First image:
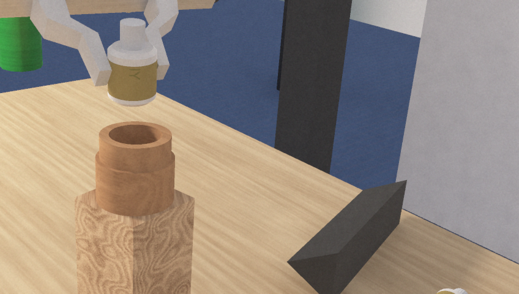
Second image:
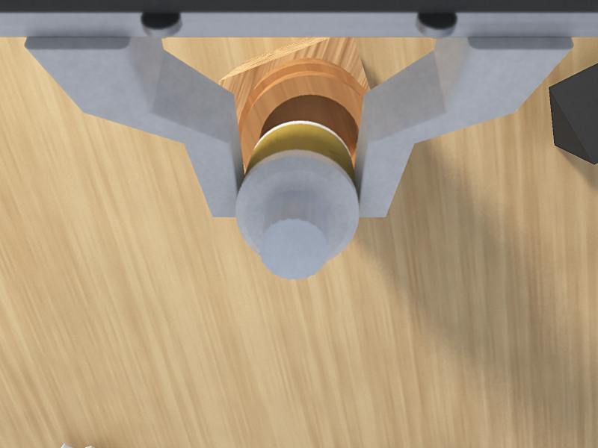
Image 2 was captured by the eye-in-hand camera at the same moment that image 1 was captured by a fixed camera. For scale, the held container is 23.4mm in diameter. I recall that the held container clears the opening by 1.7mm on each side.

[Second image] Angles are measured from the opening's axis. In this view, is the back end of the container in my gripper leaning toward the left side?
Yes

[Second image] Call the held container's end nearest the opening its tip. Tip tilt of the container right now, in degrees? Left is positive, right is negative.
-2°

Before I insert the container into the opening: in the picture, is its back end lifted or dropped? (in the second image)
Dropped

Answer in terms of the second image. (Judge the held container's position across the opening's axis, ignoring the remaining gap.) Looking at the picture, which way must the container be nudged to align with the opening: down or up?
Up
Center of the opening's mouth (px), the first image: (135, 134)
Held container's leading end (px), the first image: (132, 98)
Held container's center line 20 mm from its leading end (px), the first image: (132, 60)
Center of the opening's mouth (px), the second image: (310, 146)
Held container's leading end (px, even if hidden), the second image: (301, 168)
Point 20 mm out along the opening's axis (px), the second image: (311, 165)
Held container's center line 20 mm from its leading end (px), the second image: (298, 203)
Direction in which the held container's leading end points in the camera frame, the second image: [0.04, -0.44, 0.90]
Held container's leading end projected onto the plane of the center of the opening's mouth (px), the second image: (301, 149)
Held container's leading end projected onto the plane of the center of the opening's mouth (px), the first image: (132, 135)
